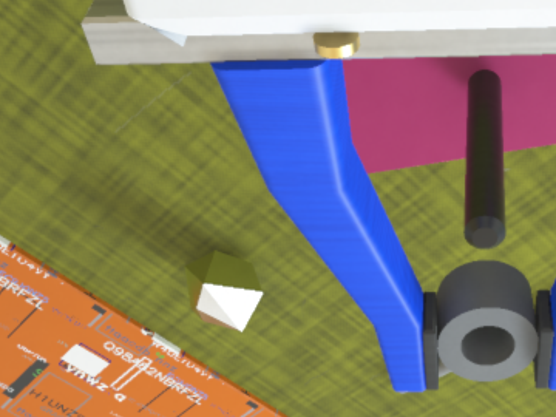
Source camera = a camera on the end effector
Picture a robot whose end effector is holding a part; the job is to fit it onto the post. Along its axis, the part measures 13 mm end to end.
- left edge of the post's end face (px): (471, 238)
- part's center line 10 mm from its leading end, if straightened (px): (483, 336)
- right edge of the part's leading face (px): (531, 294)
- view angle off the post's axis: 38 degrees
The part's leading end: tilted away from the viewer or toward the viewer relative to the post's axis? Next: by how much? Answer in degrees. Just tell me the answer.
2 degrees away
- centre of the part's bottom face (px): (483, 296)
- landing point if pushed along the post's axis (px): (483, 237)
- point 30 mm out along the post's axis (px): (484, 349)
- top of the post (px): (484, 237)
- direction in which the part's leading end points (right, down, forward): [-0.01, -0.68, 0.73]
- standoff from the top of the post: 17.0 mm
